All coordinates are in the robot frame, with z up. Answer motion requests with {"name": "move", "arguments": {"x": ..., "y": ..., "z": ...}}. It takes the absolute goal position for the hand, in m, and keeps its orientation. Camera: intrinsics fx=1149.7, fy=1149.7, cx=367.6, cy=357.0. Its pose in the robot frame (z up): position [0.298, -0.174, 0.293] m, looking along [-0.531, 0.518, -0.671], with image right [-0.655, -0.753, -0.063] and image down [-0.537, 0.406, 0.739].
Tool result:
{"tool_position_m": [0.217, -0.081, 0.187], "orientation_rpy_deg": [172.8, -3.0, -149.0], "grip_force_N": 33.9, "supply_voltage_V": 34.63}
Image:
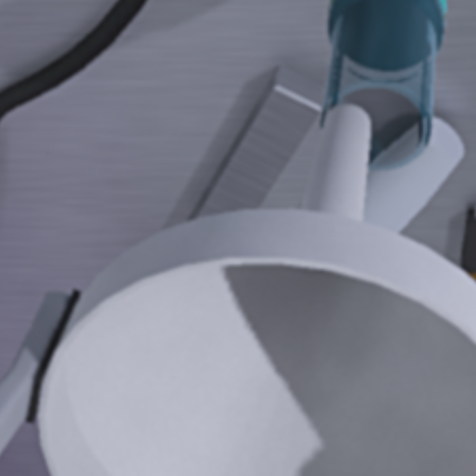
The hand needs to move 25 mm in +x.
{"name": "move", "arguments": {"x": 0.242, "y": -0.081, "z": 0.187}}

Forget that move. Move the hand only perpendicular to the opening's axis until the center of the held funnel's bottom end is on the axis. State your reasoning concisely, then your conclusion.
Now at [0.217, -0.081, 0.187]
Move by [-0.005, -0.003, 0.000]
x: 0.217 - 0.005 = 0.212
y: -0.081 - 0.003 = -0.084
z: 0.187 + 0.000 = 0.187
Answer: {"name": "move", "arguments": {"x": 0.212, "y": -0.084, "z": 0.187}}
